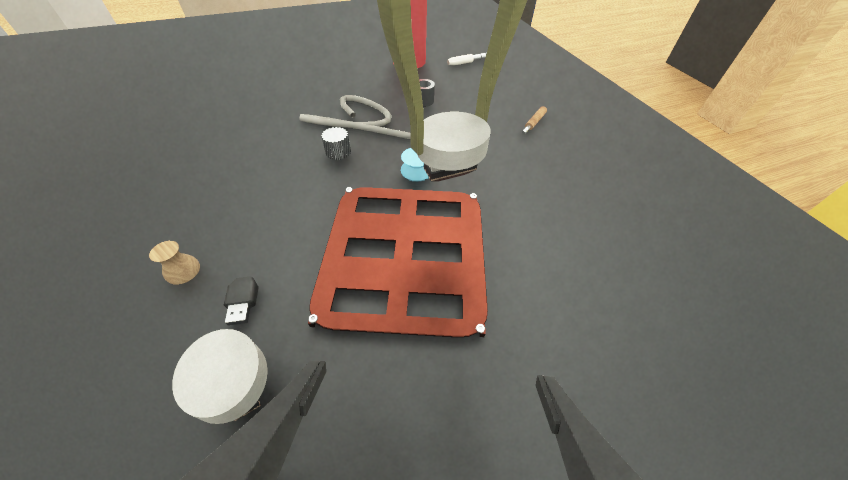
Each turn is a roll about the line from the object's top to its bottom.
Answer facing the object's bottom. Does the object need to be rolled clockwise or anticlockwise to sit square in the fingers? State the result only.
clockwise
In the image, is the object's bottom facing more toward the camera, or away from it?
away
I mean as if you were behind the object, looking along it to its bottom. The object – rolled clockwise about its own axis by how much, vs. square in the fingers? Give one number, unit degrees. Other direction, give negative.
14.4
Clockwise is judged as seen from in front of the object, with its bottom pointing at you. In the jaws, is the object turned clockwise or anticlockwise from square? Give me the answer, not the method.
anticlockwise
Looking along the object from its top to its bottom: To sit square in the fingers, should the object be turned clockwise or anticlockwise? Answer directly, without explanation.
anticlockwise
